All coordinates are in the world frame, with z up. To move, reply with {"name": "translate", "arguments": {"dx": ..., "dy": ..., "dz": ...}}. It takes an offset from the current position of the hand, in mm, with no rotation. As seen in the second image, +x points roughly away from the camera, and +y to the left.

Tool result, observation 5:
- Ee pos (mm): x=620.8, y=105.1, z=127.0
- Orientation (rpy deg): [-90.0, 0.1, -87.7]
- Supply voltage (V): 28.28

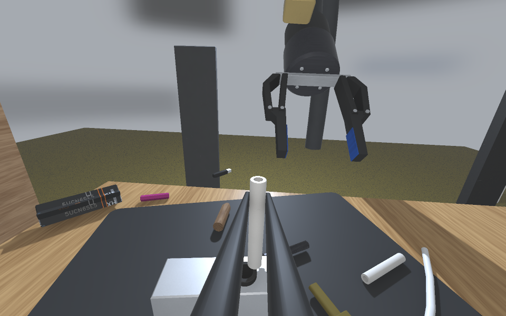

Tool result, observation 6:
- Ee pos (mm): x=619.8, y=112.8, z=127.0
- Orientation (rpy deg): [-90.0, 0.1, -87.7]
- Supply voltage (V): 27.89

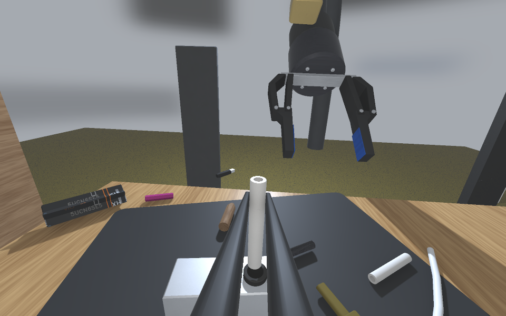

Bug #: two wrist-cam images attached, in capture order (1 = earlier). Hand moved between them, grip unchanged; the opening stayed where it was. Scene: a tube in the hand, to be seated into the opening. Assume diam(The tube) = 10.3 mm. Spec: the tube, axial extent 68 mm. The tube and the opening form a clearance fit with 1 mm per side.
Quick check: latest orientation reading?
[-90.0, 0.1, -87.7]

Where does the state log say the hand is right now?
x=619.8, y=112.8, z=127.0

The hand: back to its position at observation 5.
{"name": "translate", "arguments": {"dx": 1.0, "dy": -7.7, "dz": 0.0}}

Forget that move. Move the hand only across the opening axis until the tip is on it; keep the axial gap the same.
{"name": "translate", "arguments": {"dx": 0.1, "dy": -0.9, "dz": 0.0}}
